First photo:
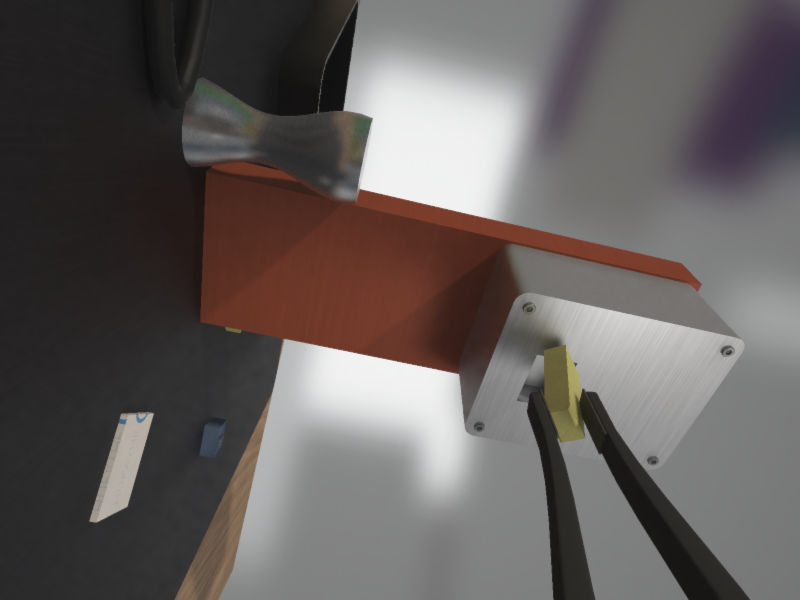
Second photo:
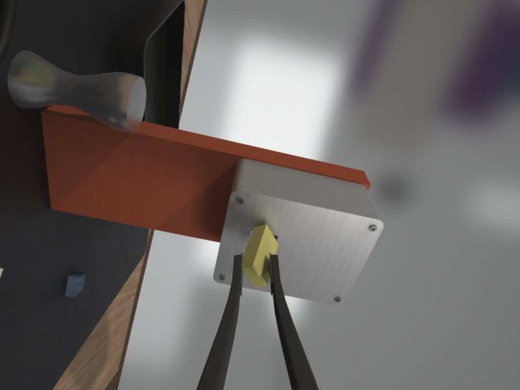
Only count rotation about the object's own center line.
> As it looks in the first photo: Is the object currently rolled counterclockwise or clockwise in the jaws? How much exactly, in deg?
Counterclockwise, 28 deg
